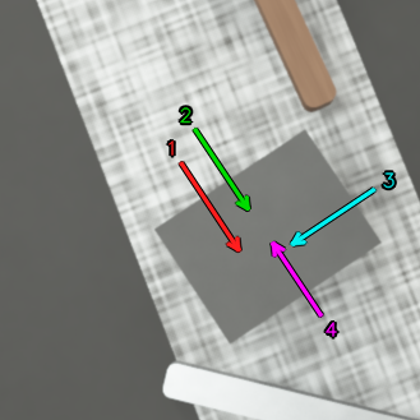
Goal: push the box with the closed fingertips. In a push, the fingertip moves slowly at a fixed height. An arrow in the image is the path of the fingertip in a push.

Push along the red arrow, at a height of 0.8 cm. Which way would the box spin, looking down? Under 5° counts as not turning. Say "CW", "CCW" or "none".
CCW
